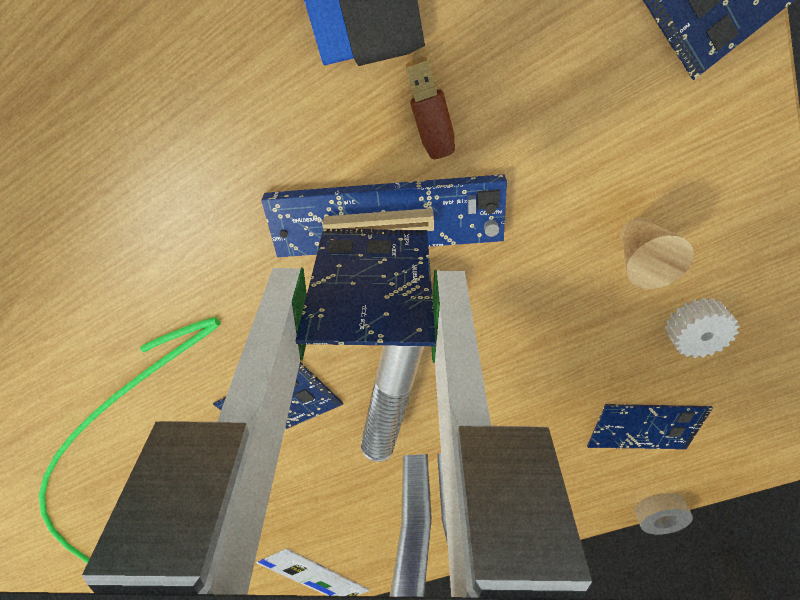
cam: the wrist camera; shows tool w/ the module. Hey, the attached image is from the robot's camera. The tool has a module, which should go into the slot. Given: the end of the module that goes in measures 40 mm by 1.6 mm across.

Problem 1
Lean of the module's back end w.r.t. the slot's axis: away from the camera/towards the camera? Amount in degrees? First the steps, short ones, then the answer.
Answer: If it were straight, the module would be seen about 30° from end-on
It's seen about 30° from end-on
Its back end leans 30 - 30 = 0°
Final answer: 0 deg

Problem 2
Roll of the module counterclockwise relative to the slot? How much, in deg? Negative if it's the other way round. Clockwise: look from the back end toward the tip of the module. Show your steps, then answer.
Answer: Across its tip, its midline runs from [323, 229] to [426, 231]
Matched to the slot, that would run from [324, 234] to [426, 227]
So it's rolled about 6° clockwise
Final answer: -6

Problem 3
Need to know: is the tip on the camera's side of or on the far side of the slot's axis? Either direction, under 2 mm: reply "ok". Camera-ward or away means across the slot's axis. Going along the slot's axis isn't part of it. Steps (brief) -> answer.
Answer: Tip at [375, 230], slot at [378, 227]
Gap along the axis ≈ 9.3 mm
Pushed straight in, it lands at [376, 219]
Its miss has a component of 8.5 px towards the camera
Scale that way ≈ 2.19 px/mm
Offset = 8.5 / 2.19 = 3.9 mm
Final answer: Camera's side

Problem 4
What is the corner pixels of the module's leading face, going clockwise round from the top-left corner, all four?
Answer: [323, 228], [426, 229], [426, 233], [323, 231]

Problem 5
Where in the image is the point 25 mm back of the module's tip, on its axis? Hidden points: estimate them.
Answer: [372, 267]

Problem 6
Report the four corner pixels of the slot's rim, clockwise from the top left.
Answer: [328, 229], [428, 221], [428, 226], [329, 233]

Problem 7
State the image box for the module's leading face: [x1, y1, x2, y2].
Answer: [323, 228, 426, 233]

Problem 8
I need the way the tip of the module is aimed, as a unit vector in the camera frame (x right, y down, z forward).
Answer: [0.00, -0.62, 0.79]

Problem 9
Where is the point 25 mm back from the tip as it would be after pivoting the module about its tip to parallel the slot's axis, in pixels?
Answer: [372, 267]
